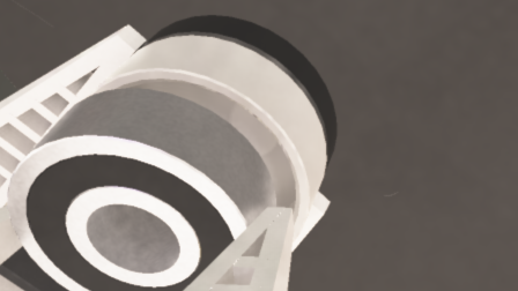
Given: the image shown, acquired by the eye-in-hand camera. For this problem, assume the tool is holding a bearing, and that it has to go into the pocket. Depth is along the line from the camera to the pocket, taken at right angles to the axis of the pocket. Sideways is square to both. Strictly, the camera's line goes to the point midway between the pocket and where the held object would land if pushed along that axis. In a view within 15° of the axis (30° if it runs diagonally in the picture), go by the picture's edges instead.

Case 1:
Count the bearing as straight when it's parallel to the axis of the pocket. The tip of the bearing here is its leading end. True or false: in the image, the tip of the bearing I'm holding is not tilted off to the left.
False

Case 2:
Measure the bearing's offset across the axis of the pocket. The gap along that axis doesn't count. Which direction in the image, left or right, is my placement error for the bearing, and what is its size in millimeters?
Left, 3.3 mm

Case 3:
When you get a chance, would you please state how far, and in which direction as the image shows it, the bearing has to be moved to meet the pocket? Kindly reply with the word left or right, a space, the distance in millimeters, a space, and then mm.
right 3.3 mm

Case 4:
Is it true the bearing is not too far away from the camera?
Yes
